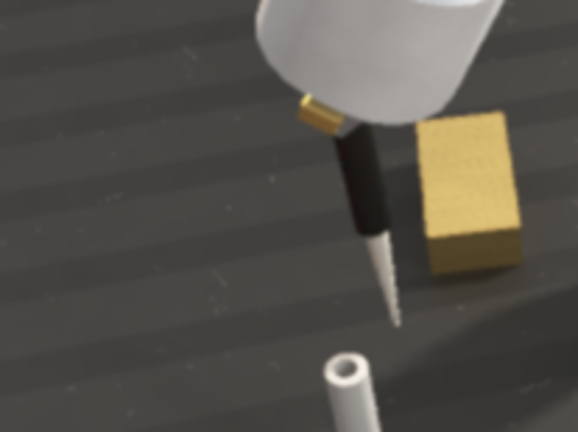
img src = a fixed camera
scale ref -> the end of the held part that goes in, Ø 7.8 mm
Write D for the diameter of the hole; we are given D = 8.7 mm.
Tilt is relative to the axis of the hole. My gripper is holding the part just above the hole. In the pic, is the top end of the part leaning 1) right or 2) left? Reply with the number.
2
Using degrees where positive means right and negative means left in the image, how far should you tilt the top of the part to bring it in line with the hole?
2.3°
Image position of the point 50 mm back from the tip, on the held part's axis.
(373, 222)
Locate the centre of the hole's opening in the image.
(345, 368)
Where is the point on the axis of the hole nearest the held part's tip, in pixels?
(344, 364)
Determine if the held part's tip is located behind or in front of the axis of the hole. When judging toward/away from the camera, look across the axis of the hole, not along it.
Behind
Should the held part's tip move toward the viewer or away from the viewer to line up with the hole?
Toward
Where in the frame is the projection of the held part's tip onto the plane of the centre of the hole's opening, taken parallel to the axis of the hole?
(397, 328)
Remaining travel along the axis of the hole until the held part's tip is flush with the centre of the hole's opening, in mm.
2.5 mm
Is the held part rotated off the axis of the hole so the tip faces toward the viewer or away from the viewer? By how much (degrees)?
Away, 0.5 degrees
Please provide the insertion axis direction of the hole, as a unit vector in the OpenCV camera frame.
[0.00, 0.71, 0.70]
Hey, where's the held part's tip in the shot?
(396, 323)
